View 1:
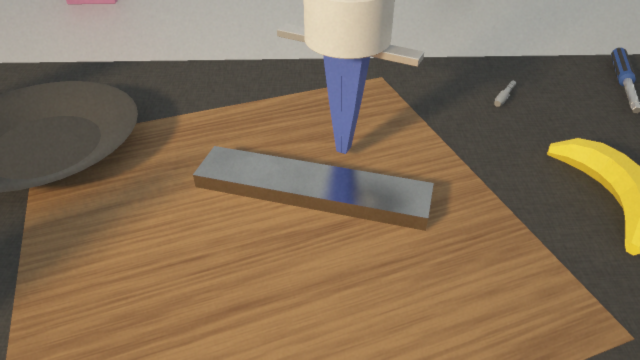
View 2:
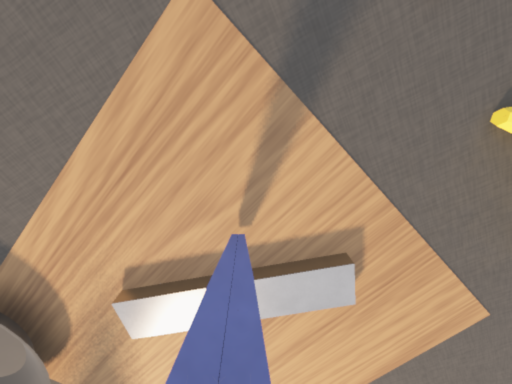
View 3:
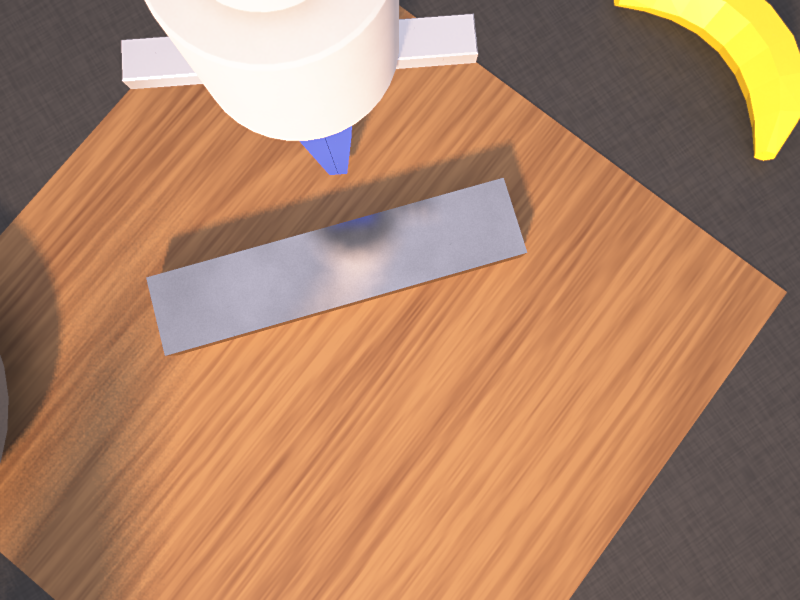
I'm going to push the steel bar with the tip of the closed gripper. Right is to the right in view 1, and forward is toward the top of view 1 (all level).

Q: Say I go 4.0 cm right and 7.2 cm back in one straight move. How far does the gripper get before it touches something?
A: About 3.7 cm
